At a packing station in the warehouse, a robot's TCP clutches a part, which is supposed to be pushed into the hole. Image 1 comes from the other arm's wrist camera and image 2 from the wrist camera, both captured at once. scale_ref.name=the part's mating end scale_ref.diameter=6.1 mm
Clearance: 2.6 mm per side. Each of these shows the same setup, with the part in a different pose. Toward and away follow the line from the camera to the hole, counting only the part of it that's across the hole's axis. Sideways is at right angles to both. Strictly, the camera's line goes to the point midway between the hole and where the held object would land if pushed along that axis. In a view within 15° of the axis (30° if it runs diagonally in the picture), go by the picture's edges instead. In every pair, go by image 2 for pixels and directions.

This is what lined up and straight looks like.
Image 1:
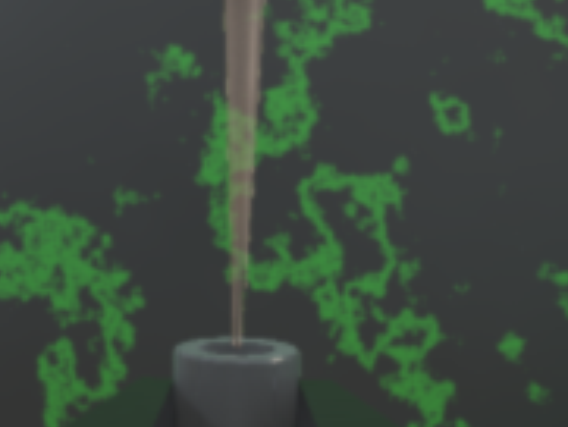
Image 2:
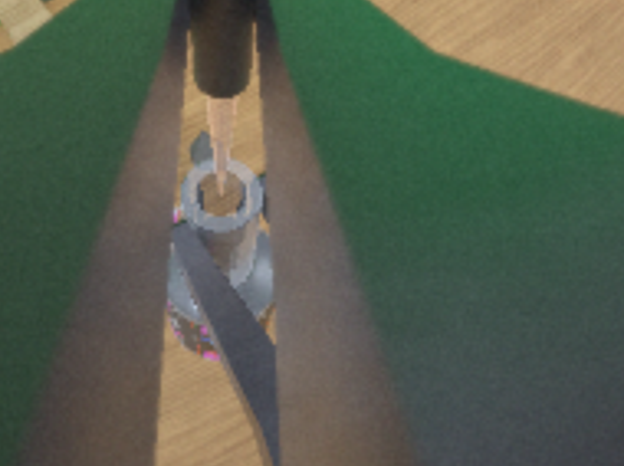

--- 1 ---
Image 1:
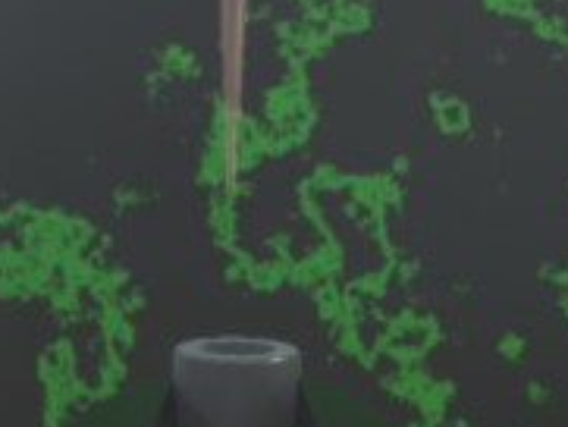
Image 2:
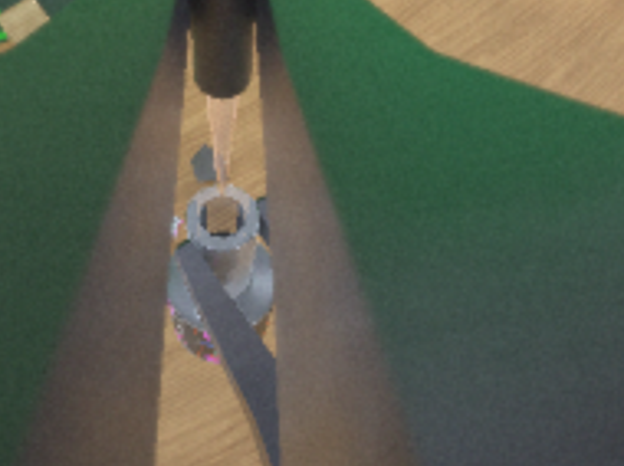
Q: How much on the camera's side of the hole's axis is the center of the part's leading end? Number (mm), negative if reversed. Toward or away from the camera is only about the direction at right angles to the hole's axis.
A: 2.6
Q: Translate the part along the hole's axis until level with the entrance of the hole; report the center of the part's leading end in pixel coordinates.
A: [221, 225]
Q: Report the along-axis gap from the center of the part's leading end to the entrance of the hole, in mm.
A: 22.9 mm

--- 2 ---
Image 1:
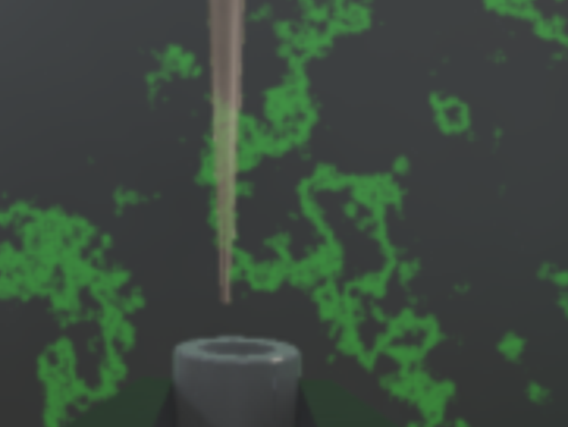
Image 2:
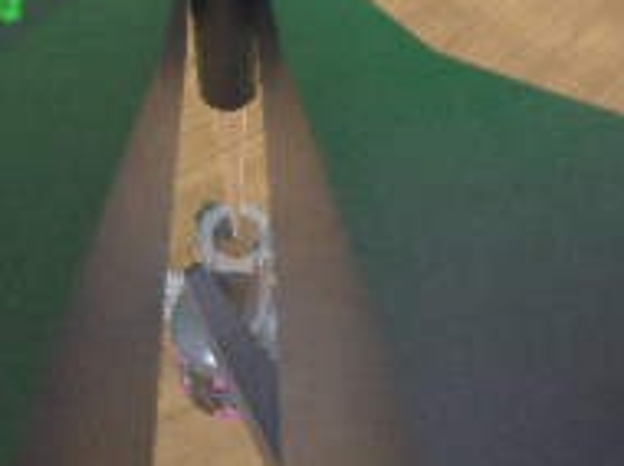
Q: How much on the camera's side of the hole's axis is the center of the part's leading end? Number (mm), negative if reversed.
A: 3.0
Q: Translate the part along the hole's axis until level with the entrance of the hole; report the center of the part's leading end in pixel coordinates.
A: [235, 247]
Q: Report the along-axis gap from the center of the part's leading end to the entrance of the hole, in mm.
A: 6.9 mm

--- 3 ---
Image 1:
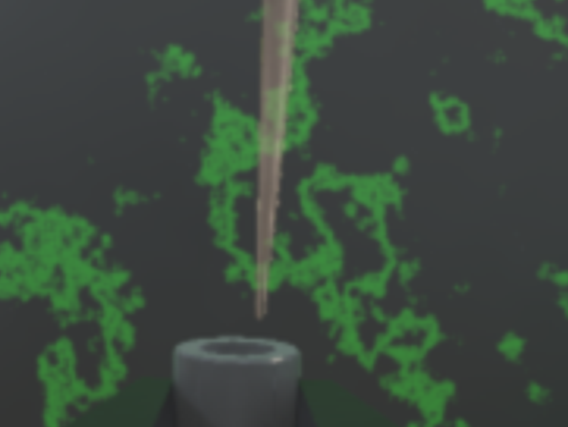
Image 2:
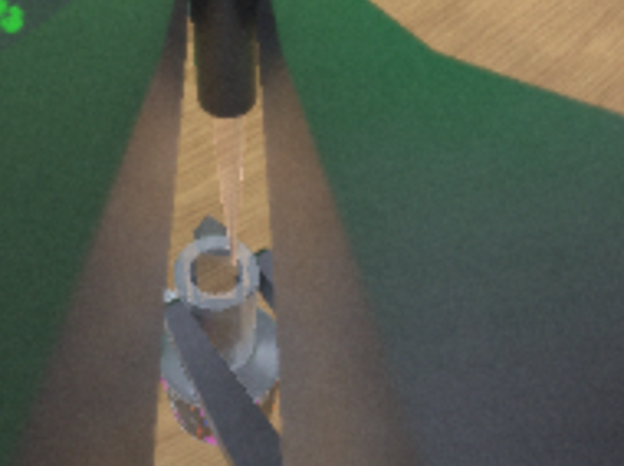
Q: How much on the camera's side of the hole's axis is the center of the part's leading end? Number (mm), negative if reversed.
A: 0.2
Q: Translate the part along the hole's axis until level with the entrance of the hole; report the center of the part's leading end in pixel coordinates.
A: [234, 271]
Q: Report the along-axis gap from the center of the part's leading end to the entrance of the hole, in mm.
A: 4.8 mm

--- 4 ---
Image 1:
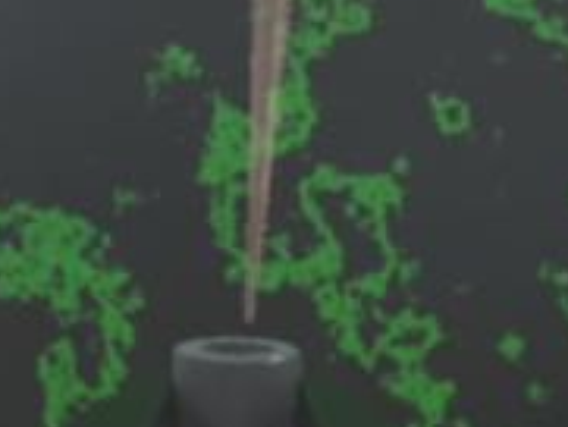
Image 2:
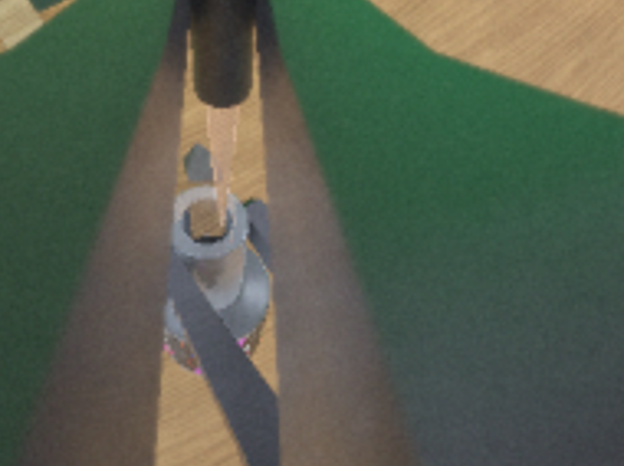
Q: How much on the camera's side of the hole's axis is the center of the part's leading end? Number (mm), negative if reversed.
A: 2.5
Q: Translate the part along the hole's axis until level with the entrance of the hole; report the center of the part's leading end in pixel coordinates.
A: [222, 231]
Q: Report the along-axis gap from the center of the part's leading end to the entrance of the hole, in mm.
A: 4.5 mm

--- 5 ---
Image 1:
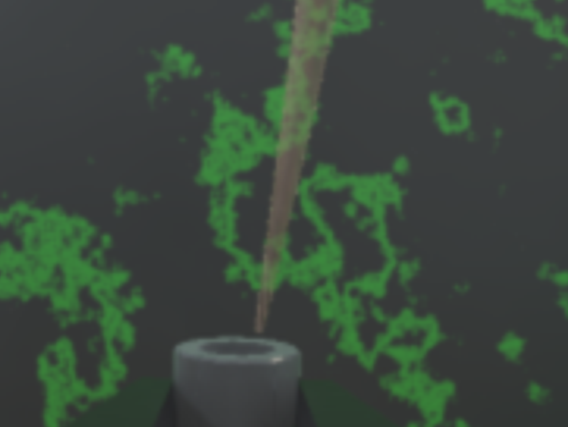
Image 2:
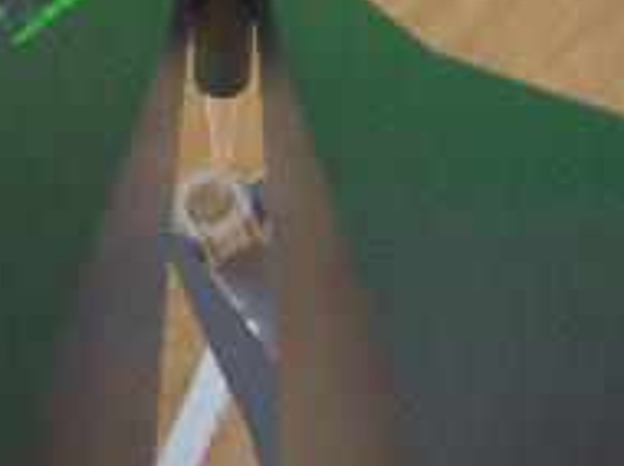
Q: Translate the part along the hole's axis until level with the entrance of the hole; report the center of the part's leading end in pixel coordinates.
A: [224, 198]
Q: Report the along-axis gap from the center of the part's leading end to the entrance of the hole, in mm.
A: 2.8 mm
